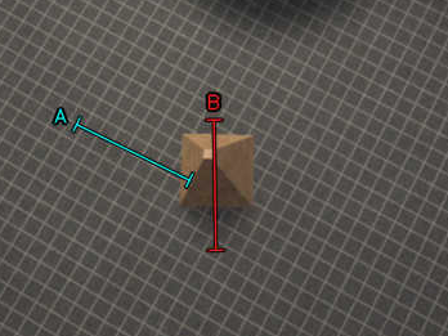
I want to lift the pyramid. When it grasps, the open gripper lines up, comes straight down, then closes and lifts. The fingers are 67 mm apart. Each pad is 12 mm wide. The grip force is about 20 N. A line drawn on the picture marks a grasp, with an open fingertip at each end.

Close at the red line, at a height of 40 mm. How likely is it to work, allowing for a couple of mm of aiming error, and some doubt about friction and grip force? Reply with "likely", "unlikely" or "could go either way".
likely
